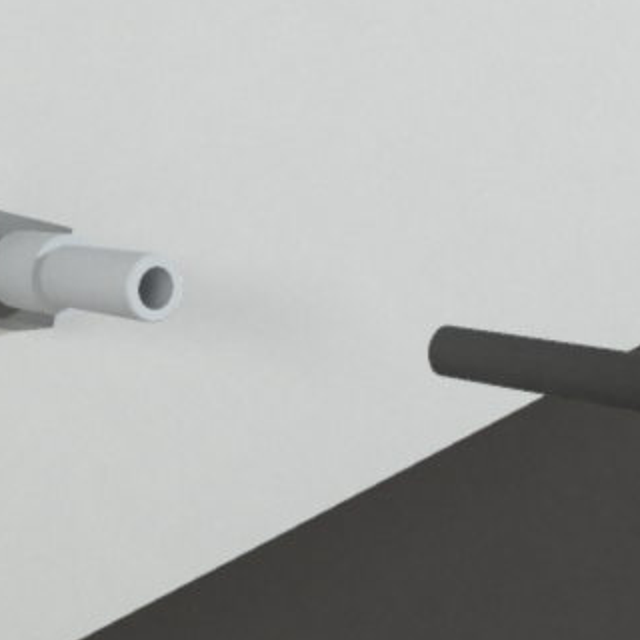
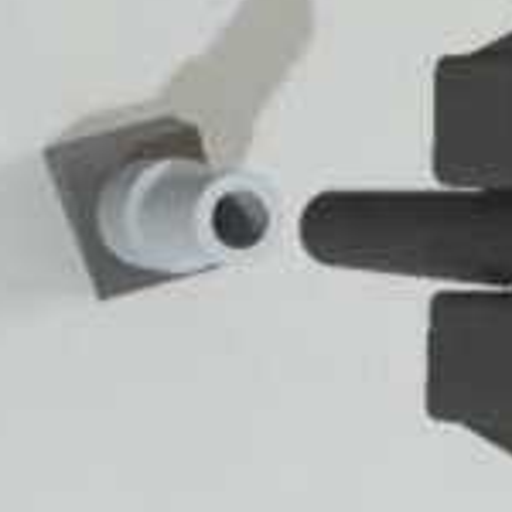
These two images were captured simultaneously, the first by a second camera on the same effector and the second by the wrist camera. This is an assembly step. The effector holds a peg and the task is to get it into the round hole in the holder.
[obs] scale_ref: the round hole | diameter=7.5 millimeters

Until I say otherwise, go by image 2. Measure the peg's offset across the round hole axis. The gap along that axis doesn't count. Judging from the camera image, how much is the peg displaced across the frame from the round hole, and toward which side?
8 mm toward the left

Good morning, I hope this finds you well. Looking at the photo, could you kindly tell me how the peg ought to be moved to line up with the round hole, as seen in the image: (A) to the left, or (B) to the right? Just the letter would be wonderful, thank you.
B
